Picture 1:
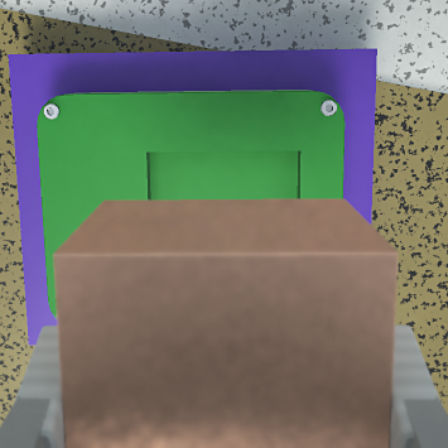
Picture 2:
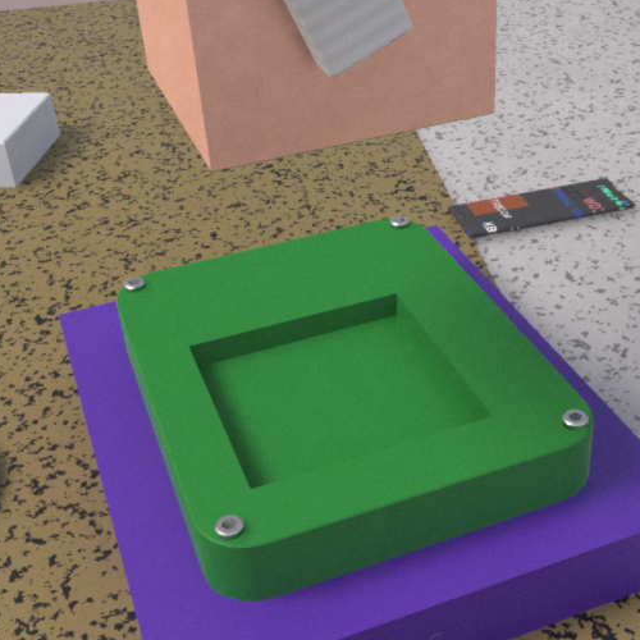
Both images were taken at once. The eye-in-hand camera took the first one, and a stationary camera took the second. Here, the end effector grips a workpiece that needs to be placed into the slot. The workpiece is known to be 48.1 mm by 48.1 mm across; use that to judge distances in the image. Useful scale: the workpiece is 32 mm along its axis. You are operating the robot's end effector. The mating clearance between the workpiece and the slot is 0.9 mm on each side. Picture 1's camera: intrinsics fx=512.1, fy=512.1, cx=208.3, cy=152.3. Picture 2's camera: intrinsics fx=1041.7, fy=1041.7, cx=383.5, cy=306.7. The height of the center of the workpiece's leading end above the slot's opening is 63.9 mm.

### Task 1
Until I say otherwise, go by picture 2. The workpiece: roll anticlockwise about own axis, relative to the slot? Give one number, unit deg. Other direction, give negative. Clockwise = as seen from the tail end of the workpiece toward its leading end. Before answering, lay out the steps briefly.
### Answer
Across its leading end, its midline runs from [176, 116] to [434, 67]
Matched to the slot, that would run from [176, 116] to [434, 67]
So it's rolled about 0°
So: 0
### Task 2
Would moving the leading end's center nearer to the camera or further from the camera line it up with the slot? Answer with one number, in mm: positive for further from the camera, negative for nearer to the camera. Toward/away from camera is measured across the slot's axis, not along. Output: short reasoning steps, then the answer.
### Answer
Picture 2: leading end at [310, 90], slot at [332, 379]
Picture 1: leading end at [224, 312], slot at [223, 225]
Let g be the gap along the axis, d the offset away from picture 2's camera, and s the offset to the right in picture 2
s ≈ 0.6 mm
In picture 2 it looks 51.0 mm out along the axis: 0.8 g + 0.61 d = 51.0
In picture 1 it looks 0.0 mm across the axis (right is positive): -0.96 d + 0.28 s = 0.0
Solving: g = 63.6 mm, d = 0.2 mm
So: -0.2
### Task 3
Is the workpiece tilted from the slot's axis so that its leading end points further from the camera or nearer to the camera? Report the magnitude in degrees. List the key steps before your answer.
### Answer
If it were straight, the workpiece would be seen about 68° from end-on
It's seen about 68° from end-on
Its tail end leans 68 - 68 = 0°
So: 0°
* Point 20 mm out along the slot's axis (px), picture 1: [224, 245]
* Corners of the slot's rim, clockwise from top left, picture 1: [146, 152], [300, 150], [298, 297], [151, 297]
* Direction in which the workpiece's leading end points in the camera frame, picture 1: [0.03, -0.15, 0.99]
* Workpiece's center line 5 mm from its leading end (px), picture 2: [308, 63]
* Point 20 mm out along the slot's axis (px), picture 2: [325, 299]
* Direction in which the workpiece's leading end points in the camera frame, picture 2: [0.04, 0.83, 0.55]
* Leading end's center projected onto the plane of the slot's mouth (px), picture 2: [334, 378]
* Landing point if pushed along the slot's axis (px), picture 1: [224, 224]
